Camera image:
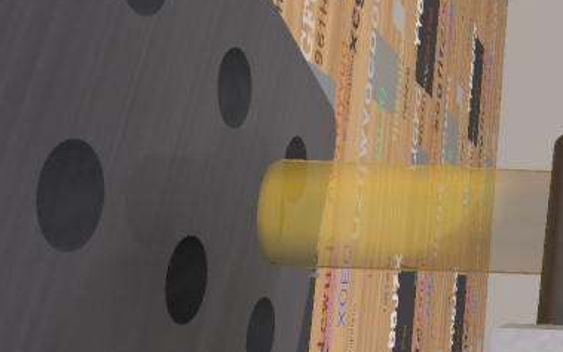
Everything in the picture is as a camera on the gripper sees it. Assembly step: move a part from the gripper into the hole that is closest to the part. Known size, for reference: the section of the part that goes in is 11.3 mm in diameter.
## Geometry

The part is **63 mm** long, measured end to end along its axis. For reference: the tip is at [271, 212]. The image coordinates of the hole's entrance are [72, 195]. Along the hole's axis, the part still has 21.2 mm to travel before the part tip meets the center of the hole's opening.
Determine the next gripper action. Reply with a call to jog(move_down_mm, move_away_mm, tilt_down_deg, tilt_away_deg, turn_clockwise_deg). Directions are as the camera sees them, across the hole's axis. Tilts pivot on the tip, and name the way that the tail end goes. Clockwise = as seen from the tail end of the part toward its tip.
jog(-0.7, 0.5, 1, -6, 0)
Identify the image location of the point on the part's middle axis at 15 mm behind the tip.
[416, 217]
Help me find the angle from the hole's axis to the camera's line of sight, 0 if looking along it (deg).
59
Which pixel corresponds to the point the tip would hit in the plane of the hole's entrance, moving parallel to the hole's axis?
[68, 201]
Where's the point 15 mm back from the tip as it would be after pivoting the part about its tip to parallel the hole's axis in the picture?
[414, 219]
